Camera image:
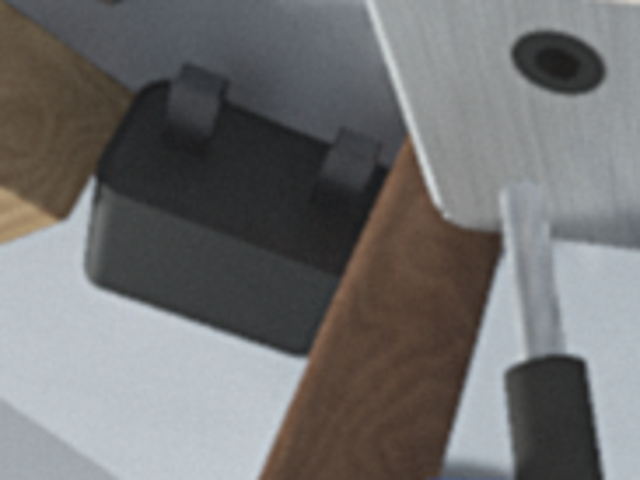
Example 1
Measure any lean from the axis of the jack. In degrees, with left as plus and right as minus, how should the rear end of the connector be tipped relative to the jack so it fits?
+22°
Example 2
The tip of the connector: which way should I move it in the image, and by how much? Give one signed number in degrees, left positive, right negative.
-22°
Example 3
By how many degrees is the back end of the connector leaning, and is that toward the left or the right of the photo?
22°, toward the right.
